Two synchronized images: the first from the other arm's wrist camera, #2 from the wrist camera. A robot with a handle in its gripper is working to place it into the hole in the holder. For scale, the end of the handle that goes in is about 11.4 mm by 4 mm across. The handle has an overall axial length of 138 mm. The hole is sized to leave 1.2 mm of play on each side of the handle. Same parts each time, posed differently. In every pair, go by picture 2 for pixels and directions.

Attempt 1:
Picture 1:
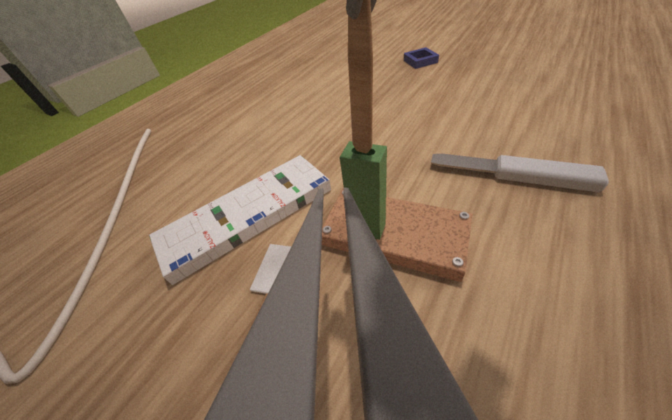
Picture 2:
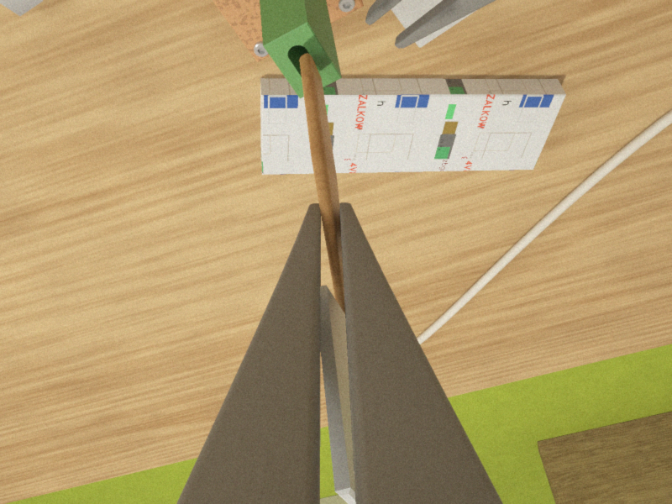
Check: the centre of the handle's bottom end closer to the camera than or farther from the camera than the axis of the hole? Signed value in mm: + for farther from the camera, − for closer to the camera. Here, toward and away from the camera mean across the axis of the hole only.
-0.9
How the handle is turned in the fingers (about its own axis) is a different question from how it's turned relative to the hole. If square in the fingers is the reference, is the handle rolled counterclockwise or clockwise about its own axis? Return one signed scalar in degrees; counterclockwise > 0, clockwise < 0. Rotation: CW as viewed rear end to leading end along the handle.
19
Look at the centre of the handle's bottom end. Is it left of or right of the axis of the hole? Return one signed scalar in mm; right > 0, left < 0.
1.9

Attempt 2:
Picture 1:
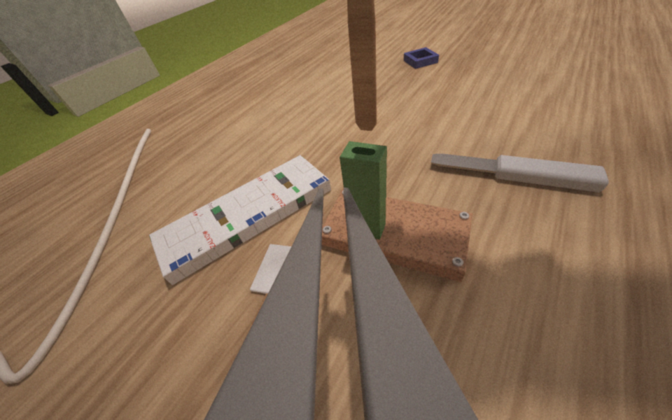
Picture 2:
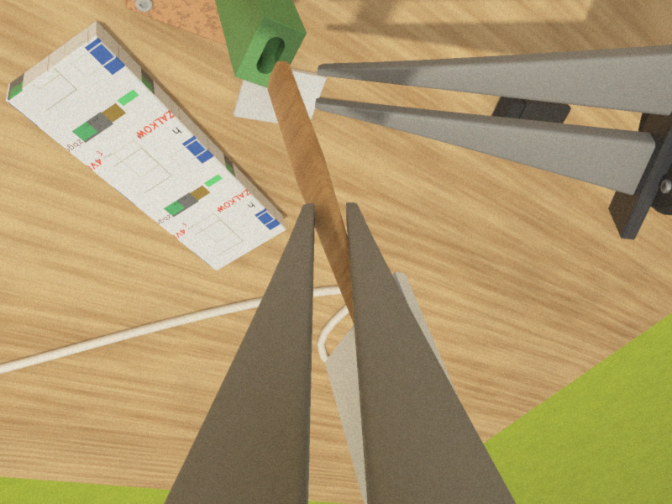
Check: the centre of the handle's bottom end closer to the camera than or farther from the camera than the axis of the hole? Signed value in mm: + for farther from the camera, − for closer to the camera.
-2.3
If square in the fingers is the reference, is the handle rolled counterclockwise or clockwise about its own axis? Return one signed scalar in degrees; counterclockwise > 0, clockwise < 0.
-29
